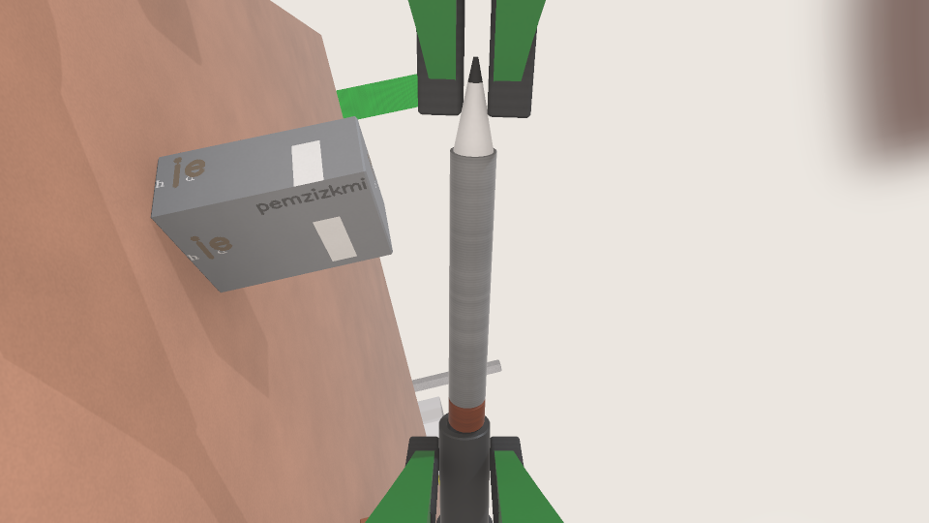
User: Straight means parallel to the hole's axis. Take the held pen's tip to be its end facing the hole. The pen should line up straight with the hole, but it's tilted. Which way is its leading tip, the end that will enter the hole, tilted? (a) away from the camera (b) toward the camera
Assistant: a

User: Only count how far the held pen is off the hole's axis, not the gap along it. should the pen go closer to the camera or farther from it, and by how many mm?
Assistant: farther from the camera, 1.7 mm

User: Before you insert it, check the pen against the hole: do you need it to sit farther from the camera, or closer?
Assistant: Farther
